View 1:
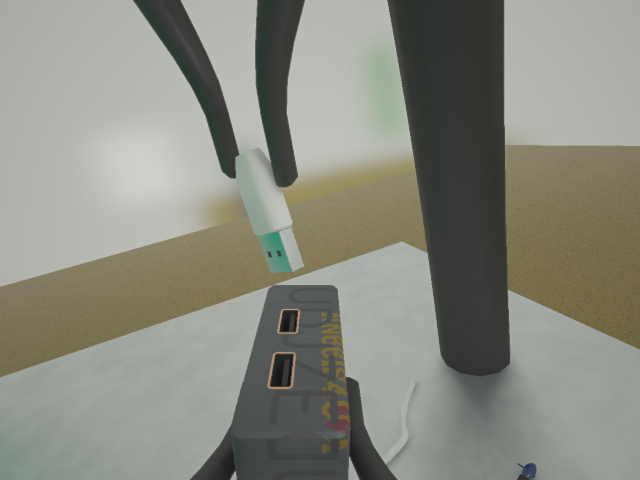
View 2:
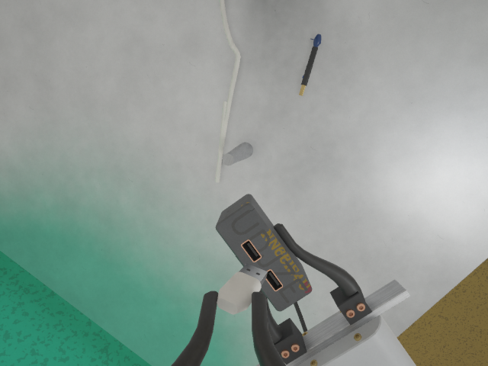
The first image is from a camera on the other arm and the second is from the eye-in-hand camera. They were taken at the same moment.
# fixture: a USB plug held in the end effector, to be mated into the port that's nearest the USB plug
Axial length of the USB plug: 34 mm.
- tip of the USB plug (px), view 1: (287, 269)
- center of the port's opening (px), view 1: (289, 320)
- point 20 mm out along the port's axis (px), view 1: (287, 263)
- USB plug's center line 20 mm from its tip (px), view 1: (264, 203)
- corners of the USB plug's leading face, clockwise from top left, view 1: (270, 272), (282, 267), (305, 266), (292, 272)
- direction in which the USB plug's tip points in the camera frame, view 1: [0.30, 0.94, 0.14]
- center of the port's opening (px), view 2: (251, 251)
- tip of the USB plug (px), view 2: (256, 271)
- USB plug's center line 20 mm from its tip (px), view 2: (240, 289)
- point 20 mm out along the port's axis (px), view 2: (251, 265)
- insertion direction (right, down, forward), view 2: [0.02, -0.14, 0.99]
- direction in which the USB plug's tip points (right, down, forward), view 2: [0.39, -0.14, 0.91]
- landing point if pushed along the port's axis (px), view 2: (255, 255)
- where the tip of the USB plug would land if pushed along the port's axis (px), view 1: (289, 328)
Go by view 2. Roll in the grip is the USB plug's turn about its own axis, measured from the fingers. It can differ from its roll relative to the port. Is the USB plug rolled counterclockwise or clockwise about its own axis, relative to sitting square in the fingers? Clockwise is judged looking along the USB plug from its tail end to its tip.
clockwise
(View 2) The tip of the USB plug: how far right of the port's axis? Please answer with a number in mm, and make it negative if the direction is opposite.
+2
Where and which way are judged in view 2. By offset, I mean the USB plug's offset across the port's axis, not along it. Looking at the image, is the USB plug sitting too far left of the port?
No
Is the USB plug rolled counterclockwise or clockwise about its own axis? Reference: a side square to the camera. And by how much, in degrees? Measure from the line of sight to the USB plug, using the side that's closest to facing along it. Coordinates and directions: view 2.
23° counterclockwise
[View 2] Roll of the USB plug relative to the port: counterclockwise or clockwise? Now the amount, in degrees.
42° counterclockwise
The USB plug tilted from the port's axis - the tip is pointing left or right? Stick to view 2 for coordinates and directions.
right
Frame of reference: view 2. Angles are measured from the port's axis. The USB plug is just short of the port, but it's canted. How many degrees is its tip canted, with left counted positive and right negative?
-22°
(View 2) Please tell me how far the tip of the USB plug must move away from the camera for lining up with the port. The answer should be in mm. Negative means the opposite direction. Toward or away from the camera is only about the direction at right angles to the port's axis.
-3
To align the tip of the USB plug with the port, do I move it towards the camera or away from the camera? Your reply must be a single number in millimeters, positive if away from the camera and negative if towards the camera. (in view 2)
-3
